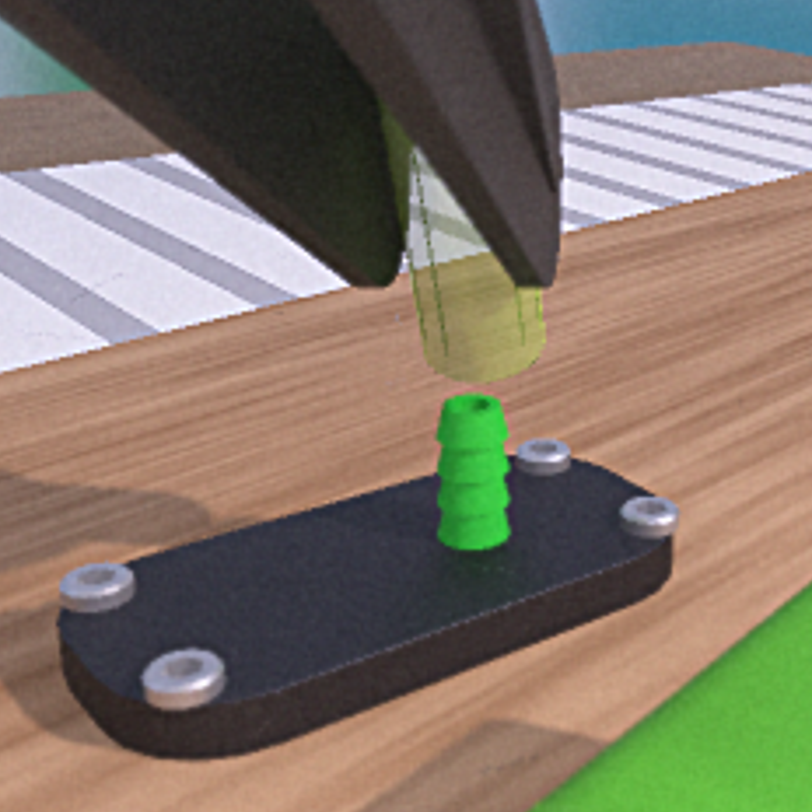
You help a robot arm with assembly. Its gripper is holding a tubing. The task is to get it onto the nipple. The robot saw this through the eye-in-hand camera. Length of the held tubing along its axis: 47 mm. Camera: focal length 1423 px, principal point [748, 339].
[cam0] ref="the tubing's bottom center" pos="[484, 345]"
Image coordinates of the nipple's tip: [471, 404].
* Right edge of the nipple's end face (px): [500, 403]
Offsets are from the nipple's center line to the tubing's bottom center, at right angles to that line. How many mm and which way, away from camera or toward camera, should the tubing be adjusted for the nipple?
2 mm away from the camera.
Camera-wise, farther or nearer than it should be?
Nearer
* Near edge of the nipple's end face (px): [471, 415]
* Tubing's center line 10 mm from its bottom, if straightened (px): [484, 254]
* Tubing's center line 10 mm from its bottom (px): [474, 270]
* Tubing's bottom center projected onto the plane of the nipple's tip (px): [485, 412]
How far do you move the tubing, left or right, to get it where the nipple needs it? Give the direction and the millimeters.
1 mm left
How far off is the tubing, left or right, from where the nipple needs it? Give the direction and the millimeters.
1 mm right
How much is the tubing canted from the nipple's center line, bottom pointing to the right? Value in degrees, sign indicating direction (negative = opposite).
6
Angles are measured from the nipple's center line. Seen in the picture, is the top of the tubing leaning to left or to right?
left
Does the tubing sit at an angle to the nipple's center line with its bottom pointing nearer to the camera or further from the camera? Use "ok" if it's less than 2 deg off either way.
Further
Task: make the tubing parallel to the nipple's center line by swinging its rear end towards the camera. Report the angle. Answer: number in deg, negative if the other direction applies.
-20
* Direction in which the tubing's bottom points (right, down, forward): [-0.01, 0.77, 0.64]
